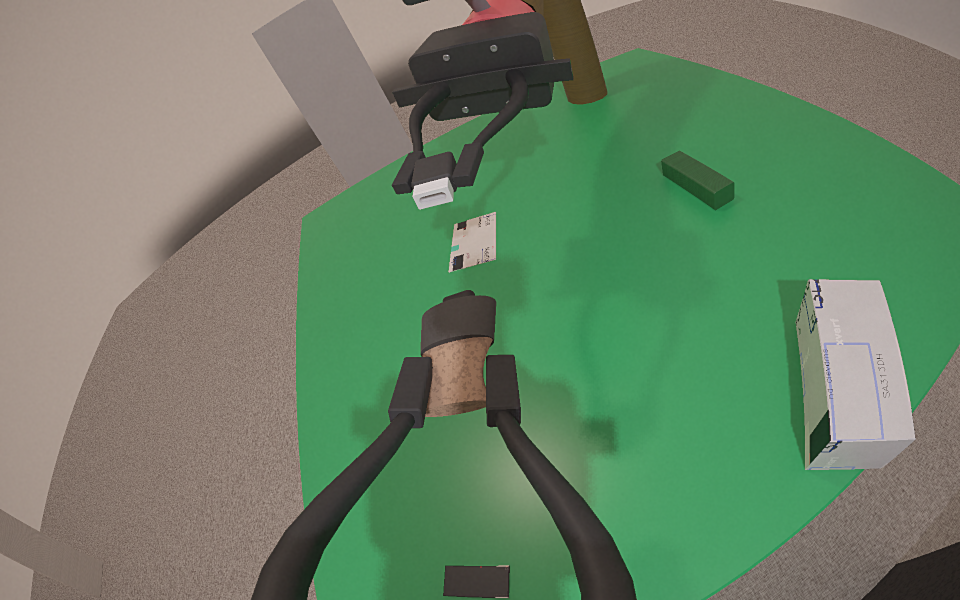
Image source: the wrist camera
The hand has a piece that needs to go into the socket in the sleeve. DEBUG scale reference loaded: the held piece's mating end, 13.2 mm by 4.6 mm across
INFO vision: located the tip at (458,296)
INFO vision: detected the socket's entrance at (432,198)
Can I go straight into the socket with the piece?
No. Turn the piece 12 degrees clockwise, as seen from its back end. Shift the piece 0.0130 m to the left and 0.0032 m away from the viewer. Then slide it straight in.
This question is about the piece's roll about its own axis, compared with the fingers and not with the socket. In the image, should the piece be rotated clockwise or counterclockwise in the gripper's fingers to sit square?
clockwise
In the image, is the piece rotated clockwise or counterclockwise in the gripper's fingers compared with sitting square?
counterclockwise
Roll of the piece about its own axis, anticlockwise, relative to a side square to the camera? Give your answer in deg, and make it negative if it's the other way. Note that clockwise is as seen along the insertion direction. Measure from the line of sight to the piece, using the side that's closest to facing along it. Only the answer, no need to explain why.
32
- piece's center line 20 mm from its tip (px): (456,343)
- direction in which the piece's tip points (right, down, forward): [0.01, -0.80, 0.60]
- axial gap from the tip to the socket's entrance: 0.0603 m
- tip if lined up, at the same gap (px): (423,300)
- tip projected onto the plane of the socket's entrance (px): (460,194)
